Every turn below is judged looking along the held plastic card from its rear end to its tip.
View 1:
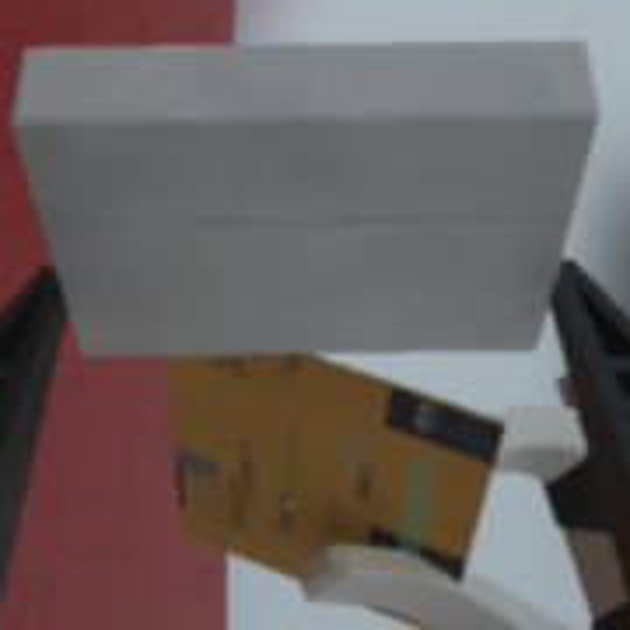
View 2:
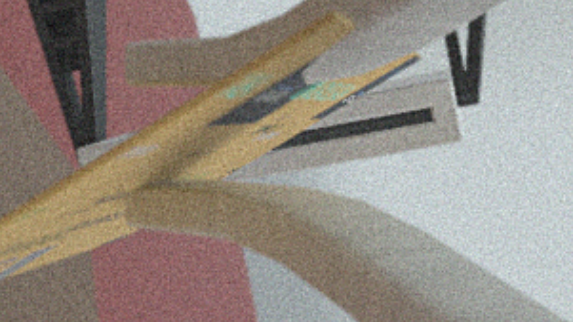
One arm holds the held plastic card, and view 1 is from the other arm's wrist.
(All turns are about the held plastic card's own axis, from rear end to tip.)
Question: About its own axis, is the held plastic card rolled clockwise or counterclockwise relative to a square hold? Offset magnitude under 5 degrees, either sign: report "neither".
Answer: counterclockwise
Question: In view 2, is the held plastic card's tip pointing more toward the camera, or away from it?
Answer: away
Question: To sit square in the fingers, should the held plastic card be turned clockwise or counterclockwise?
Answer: clockwise
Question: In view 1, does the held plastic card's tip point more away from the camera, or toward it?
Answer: toward
